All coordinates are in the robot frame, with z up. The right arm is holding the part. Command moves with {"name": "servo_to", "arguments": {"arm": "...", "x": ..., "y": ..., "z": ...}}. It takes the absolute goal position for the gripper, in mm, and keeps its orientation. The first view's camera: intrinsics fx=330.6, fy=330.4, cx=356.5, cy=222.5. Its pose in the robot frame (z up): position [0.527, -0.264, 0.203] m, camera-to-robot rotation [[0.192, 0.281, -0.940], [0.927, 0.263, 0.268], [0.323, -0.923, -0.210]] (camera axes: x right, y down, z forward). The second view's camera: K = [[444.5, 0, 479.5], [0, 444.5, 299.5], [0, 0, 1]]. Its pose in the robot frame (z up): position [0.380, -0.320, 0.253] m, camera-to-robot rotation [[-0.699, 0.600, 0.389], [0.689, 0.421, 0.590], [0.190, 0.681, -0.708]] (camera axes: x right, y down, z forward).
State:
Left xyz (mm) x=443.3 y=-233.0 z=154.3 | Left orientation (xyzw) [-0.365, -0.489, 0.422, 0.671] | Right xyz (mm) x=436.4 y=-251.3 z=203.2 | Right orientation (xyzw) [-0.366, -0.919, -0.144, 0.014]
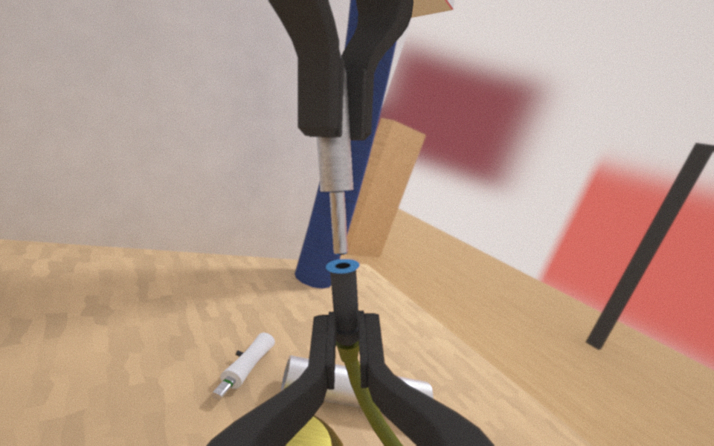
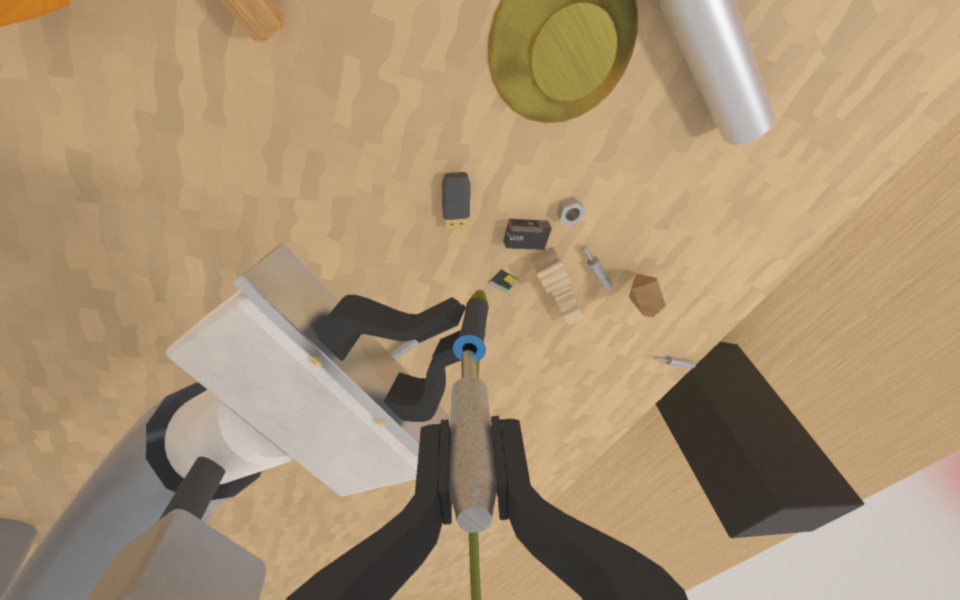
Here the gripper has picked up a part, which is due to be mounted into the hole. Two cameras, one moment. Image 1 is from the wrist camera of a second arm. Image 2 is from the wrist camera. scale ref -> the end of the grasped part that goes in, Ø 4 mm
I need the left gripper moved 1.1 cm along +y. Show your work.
Now at x=443.3 y=-233.0 z=154.3
Move by x=0.0 y=11.0 z=0.0
x: 443.3 + 0.0 = 443.3
y: -233.0 + 11.0 = -222.0
z: 154.3 + 0.0 = 154.3
Answer: {"name": "servo_to", "arguments": {"arm": "left", "x": 443.3, "y": -222.0, "z": 154.3}}
